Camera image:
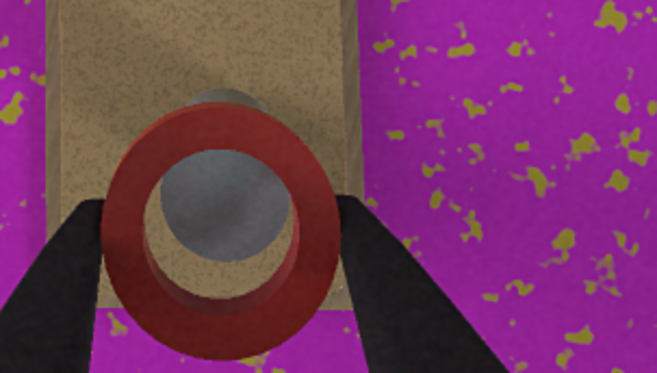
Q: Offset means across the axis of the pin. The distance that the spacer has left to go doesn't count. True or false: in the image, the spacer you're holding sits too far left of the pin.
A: True

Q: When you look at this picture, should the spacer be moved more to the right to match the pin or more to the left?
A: right

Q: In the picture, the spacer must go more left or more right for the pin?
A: More right

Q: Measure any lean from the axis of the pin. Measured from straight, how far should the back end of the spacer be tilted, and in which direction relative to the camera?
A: 3°, away from the camera

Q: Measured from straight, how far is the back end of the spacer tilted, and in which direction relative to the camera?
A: 3°, toward the camera
